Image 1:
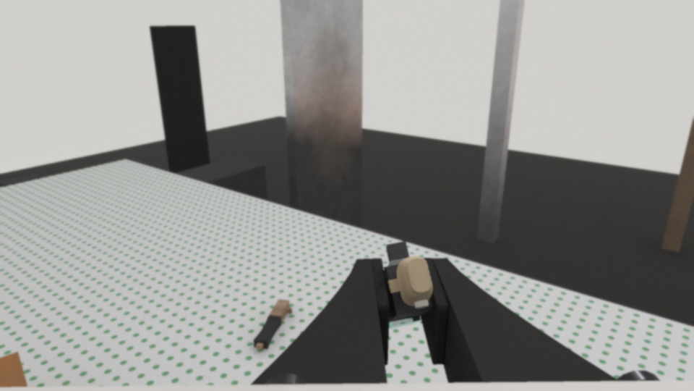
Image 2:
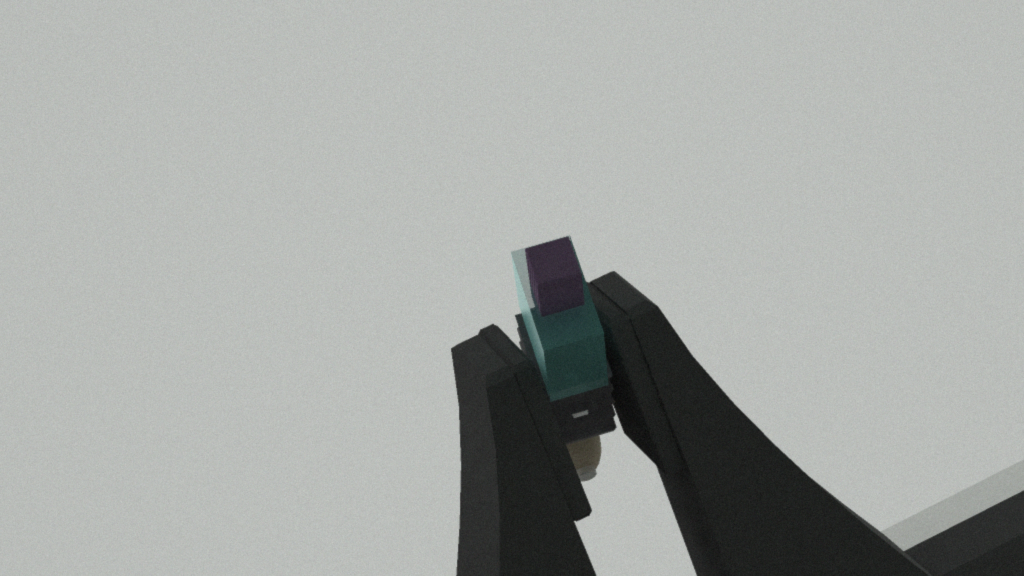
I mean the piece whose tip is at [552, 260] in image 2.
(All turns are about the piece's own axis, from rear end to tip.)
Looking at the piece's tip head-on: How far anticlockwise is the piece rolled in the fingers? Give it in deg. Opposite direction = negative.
-10
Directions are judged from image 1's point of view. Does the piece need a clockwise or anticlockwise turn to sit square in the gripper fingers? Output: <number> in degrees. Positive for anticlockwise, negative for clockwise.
-10
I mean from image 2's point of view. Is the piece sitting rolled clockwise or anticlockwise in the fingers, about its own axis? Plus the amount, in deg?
clockwise, 10 degrees
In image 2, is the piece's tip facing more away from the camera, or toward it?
toward
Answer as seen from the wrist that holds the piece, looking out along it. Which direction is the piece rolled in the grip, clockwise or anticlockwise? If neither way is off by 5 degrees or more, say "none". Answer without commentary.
anticlockwise
